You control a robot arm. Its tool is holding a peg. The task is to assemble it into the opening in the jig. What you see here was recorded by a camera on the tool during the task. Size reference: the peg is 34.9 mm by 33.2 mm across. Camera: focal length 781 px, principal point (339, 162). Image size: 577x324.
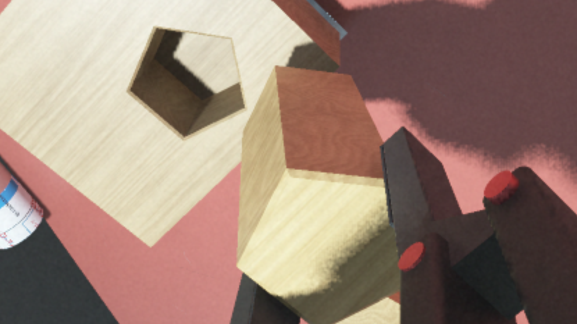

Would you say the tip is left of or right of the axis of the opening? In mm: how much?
right, 35.8 mm
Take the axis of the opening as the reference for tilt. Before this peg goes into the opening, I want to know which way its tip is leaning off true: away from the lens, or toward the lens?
Away from the lens
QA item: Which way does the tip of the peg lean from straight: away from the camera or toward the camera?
The tip leans 6° away from the camera.
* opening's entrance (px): (188, 82)
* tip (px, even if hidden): (305, 119)
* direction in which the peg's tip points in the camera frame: [-0.10, -0.34, 0.93]
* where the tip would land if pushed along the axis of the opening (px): (307, 100)
